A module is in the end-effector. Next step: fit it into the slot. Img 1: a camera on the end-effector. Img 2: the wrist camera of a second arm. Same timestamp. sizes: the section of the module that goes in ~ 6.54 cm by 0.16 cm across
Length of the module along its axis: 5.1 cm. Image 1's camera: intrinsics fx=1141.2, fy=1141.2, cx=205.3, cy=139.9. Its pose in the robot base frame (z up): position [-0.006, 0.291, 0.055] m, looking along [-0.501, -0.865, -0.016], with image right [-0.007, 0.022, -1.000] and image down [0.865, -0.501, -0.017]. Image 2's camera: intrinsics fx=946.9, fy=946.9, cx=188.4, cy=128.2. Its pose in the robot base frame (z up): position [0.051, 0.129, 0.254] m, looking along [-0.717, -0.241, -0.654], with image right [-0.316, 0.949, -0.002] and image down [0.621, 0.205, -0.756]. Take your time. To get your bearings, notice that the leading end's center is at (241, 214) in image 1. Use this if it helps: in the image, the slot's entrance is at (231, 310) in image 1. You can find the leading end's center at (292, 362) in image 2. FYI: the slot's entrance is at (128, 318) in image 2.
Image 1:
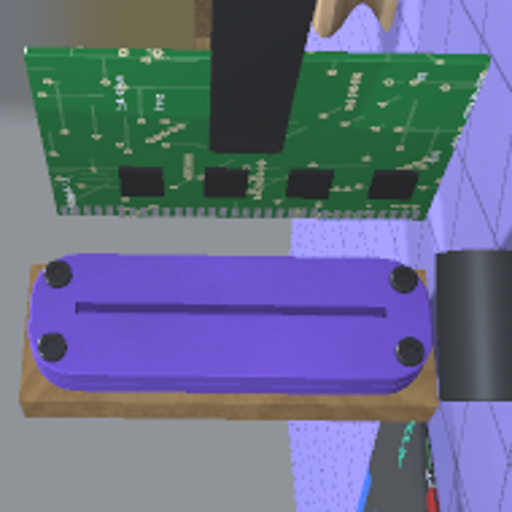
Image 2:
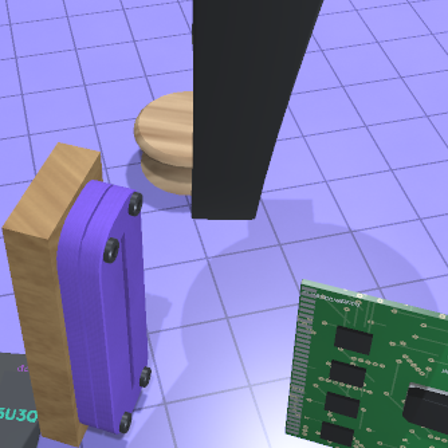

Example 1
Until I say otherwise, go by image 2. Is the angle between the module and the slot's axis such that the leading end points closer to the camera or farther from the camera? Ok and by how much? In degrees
0 deg
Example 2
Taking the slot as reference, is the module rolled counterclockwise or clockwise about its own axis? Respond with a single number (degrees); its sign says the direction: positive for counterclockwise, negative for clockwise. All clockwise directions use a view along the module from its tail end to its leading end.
0
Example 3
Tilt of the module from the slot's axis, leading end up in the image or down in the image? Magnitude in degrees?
0 deg
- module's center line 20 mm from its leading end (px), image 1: (247, 160)
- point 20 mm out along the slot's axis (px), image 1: (235, 272)
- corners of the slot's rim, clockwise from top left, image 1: (77, 302), (384, 306), (385, 318), (76, 313)
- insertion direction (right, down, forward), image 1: [-0.02, 0.50, 0.87]
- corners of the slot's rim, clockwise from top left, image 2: (124, 232), (134, 384), (131, 391), (120, 239)
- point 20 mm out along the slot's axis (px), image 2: (198, 337)
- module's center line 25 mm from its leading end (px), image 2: (388, 388)
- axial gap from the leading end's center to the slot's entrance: 46.0 mm
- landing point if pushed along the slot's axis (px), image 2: (128, 318)
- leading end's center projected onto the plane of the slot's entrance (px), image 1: (230, 310)
